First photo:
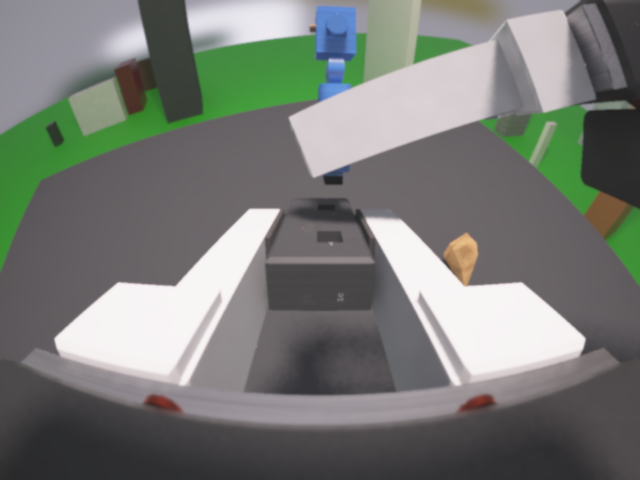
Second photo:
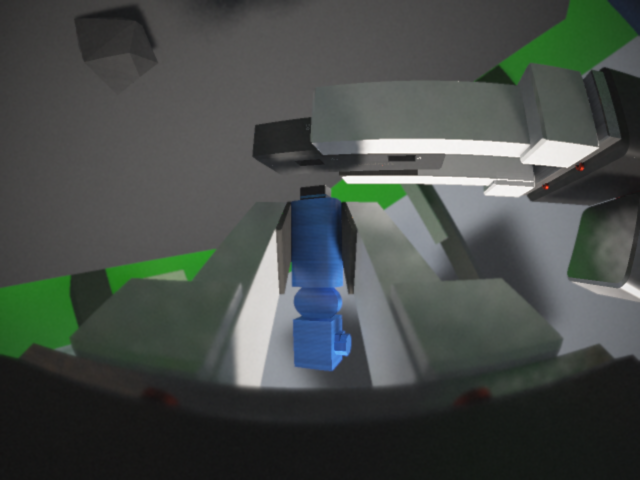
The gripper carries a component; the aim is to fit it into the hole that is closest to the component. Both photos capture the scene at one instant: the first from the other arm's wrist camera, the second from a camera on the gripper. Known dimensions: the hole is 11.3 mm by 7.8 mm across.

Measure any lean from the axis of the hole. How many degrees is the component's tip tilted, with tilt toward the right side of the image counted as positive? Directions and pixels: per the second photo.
-2°
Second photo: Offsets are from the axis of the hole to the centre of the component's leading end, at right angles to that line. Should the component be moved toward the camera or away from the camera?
away from the camera
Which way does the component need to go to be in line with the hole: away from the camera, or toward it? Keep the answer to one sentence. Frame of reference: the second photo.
It needs to go away from the camera.
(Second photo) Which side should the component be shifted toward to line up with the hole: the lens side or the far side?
the far side
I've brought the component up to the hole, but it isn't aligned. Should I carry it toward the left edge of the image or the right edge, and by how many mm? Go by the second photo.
The left edge, 3 mm
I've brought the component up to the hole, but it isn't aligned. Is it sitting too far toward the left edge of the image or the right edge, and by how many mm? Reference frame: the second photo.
The right edge, 3 mm
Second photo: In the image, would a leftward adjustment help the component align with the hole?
Yes
